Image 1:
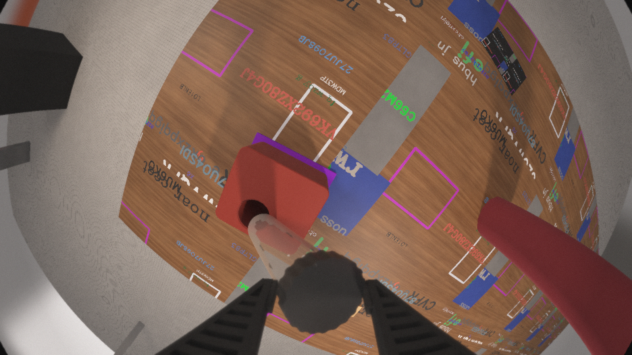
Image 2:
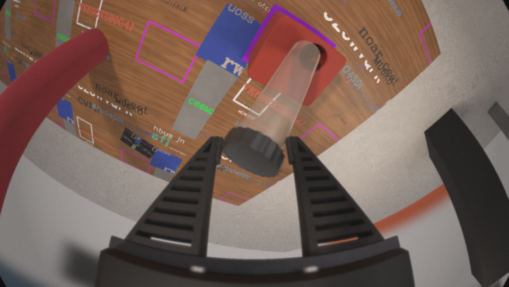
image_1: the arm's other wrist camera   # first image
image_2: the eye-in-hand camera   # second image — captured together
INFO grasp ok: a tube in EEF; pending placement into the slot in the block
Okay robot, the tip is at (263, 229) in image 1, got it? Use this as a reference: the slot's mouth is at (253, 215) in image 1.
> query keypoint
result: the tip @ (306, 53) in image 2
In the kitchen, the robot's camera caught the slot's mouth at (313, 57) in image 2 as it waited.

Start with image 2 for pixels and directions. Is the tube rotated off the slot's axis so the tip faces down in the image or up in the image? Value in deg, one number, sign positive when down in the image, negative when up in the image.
-12

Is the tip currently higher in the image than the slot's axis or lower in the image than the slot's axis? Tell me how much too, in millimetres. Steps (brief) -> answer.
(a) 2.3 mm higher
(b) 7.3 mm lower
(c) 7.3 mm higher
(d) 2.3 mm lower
Tip at (306, 53), slot at (313, 57)
Gap along the axis ≈ 10.8 mm
Pushed straight in, it lands at (303, 49)
Its miss has a component of 6.8 px up in the image
Scale that way ≈ 0.93 px/mm
Offset = 6.8 / 0.93 = 7.3 mm
=> c

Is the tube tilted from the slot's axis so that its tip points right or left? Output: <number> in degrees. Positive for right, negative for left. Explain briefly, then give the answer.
Tip at (306, 53)
50 mm back along its center line: (290, 83)
If it were straight, that would be at (323, 76)
The difference has a component of 29.0 px left
At about 1.35 px/mm, that's 29.0 / 1.35 = 21.5 mm
Its tail end leans asin(21.5 / 50) = 25° that way, so its tip points right
=> 25
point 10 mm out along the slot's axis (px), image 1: (250, 220)
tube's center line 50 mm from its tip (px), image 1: (278, 247)
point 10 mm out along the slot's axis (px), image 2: (316, 61)
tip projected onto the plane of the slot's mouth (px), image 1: (266, 223)

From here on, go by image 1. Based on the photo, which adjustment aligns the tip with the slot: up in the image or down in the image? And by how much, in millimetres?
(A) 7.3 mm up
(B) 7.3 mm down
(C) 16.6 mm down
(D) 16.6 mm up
A

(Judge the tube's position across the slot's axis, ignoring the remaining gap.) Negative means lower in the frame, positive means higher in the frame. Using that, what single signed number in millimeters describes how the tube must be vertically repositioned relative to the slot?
+7.3 mm
